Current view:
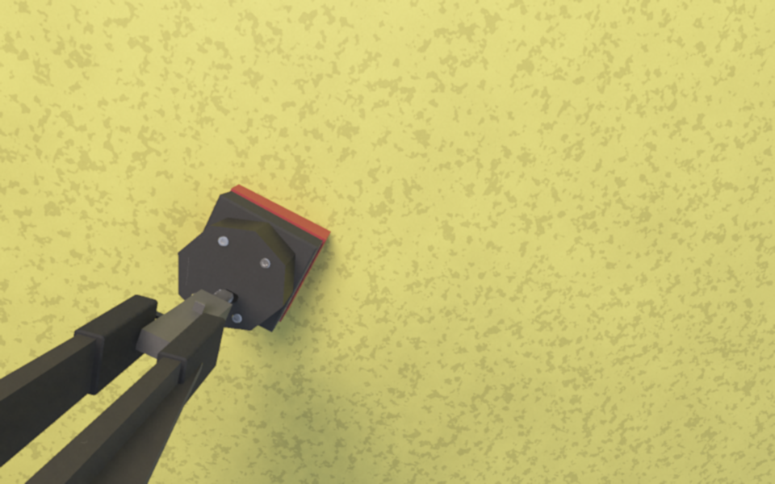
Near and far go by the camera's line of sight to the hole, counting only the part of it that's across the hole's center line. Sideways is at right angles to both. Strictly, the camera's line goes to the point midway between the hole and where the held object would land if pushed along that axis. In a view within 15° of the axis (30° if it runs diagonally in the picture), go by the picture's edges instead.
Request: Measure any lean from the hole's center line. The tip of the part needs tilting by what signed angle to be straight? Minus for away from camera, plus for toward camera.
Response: -2°
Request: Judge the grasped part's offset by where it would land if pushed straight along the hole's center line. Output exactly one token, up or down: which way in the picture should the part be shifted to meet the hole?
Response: down
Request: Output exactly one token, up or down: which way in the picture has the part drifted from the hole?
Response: up
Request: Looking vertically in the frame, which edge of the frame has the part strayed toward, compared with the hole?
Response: The top edge
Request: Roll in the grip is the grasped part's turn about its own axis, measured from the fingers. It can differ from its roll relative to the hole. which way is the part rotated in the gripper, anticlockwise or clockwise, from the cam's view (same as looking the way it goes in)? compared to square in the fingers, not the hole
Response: clockwise
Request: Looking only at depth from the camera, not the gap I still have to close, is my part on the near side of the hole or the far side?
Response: It's on the near side.
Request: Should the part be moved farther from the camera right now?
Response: Yes
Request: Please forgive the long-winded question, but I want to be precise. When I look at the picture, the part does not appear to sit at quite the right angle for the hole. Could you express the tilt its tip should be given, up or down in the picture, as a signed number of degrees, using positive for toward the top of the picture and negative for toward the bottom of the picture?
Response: +3°
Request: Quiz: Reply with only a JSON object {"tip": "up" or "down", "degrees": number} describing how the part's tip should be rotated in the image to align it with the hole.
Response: {"tip": "up", "degrees": 3}
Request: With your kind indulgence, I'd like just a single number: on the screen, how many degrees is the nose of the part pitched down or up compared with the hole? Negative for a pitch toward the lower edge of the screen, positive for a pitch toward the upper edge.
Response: -3°
